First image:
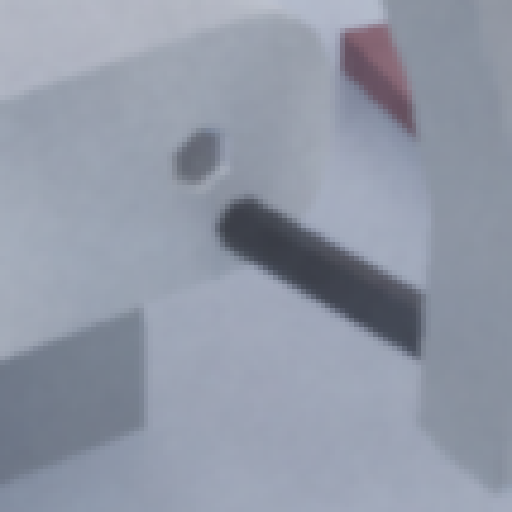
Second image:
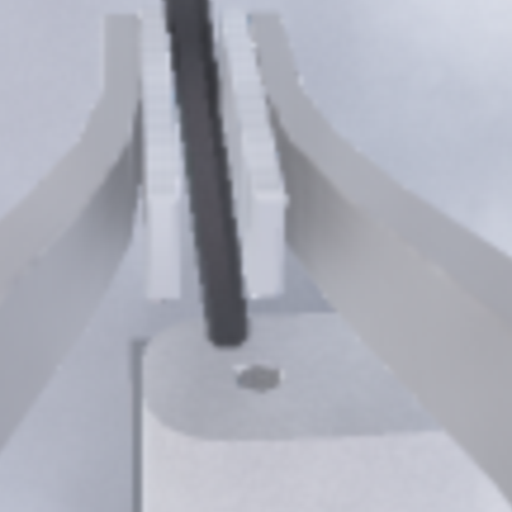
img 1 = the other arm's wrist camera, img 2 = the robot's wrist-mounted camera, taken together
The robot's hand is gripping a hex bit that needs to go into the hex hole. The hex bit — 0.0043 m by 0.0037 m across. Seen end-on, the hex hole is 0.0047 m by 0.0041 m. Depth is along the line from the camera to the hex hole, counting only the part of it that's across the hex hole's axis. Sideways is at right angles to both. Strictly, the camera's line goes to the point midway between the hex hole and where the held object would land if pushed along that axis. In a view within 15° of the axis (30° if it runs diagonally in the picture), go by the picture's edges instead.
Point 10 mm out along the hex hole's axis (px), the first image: x=284, y=220
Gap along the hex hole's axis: 0.0004 m
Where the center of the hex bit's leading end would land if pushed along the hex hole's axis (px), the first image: x=231, y=218
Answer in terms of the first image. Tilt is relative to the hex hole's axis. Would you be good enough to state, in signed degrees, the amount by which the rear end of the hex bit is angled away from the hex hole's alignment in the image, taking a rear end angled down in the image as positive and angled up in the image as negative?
-5.3°
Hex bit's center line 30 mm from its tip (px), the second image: x=195, y=75
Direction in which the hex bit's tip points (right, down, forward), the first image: [-0.57, -0.46, 0.68]
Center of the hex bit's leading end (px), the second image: x=228, y=339
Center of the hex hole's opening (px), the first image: x=202, y=160
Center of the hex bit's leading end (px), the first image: x=234, y=220
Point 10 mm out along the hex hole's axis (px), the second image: x=263, y=290
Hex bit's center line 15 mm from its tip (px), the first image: x=379, y=303
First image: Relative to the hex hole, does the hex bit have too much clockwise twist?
No.
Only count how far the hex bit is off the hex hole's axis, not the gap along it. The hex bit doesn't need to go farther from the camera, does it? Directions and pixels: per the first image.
No, it doesn't.
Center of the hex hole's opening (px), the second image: x=259, y=375
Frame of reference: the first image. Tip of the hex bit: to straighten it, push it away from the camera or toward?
Away
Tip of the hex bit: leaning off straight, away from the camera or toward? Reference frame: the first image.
Toward
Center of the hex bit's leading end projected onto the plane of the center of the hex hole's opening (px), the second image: x=228, y=342
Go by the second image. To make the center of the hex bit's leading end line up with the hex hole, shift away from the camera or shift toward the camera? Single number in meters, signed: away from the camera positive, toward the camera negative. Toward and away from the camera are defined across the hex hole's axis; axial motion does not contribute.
-0.0056
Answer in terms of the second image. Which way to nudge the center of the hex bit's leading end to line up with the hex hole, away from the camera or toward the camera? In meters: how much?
Toward, 0.0056 m
